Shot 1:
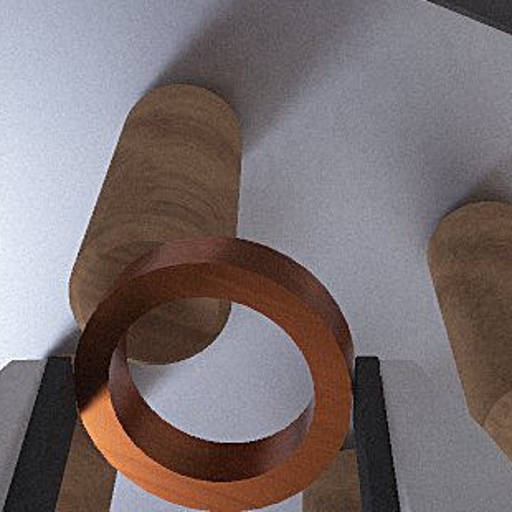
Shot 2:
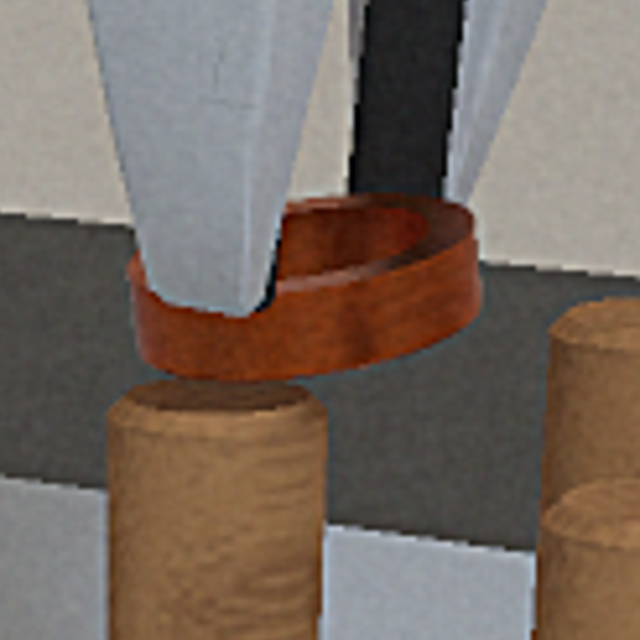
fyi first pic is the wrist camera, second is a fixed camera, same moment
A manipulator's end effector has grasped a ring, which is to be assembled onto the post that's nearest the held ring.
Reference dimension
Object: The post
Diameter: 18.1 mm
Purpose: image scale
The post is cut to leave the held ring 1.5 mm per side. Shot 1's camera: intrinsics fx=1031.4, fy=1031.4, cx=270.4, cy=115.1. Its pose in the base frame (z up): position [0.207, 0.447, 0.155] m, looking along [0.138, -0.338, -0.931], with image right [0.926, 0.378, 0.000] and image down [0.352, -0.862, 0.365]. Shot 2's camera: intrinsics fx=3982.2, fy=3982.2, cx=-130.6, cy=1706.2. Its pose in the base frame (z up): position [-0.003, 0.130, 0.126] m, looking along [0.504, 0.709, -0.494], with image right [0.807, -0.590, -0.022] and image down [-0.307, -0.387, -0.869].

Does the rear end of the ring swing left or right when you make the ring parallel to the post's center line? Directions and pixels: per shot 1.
right
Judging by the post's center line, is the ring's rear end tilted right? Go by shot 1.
no
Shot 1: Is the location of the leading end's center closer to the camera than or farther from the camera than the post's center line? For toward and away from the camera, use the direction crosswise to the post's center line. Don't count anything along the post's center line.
farther
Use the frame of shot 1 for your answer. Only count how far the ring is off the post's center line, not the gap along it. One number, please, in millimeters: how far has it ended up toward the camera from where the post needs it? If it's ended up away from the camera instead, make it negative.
-3 mm
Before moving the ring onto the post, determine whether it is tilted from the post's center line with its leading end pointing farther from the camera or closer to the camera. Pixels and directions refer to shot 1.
farther
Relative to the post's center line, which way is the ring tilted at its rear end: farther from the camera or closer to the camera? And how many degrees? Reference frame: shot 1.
closer, 3 degrees
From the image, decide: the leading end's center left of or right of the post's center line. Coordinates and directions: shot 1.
right
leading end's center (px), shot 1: [222, 357]
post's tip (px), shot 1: [149, 303]
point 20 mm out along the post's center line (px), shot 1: [124, 420]
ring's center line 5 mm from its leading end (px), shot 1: [213, 382]
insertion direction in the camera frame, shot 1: [0.00, -0.36, 0.93]
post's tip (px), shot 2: [218, 394]
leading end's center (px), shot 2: [308, 328]
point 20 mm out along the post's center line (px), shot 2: [223, 135]
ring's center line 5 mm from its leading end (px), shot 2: [302, 266]
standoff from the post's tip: 4 mm
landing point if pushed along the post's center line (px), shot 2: [307, 380]
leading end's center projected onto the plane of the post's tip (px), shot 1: [223, 335]
